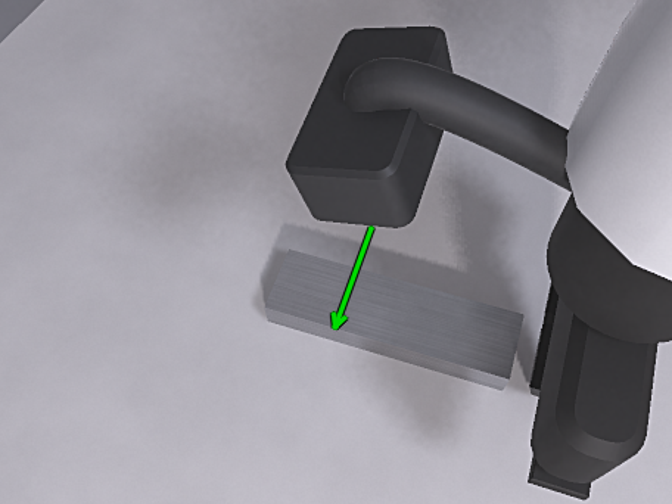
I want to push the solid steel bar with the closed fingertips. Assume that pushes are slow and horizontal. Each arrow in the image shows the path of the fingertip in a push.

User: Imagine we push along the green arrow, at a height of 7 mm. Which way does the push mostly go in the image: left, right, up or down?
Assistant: down

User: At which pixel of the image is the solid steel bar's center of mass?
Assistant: [392, 318]

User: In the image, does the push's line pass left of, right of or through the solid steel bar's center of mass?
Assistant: Left of it

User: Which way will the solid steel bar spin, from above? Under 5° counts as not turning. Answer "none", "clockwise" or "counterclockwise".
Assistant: counterclockwise
